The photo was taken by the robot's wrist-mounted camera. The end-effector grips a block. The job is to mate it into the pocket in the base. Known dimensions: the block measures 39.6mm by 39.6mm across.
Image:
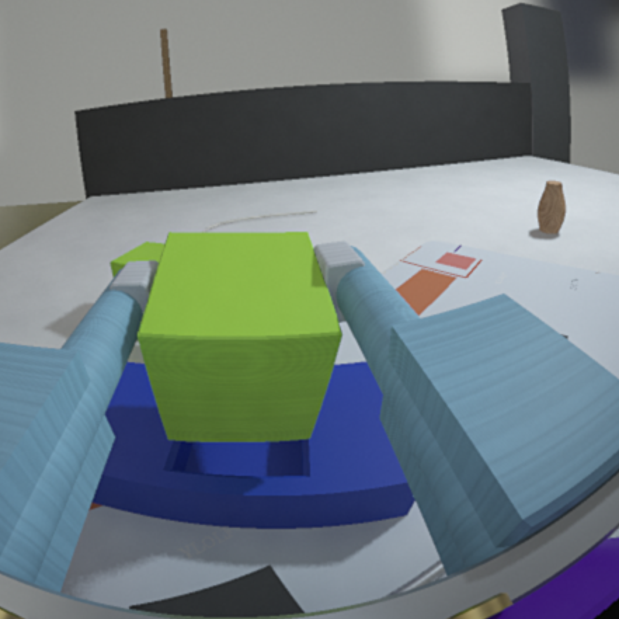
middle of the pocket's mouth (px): (242, 426)
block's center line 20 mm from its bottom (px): (238, 350)
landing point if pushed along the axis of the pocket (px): (243, 425)
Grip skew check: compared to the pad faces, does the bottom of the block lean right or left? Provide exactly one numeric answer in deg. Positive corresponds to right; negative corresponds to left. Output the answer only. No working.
-6
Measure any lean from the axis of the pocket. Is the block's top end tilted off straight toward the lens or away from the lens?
Toward the lens, 13 degrees.
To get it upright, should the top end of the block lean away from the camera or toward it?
away
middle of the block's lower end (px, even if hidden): (238, 389)
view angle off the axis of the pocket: 40 degrees
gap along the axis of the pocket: 19.0 mm
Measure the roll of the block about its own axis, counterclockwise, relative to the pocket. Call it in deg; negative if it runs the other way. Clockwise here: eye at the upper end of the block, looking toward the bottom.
7
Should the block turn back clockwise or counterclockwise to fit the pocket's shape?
clockwise
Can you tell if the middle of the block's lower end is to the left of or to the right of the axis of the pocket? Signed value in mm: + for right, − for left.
0.4
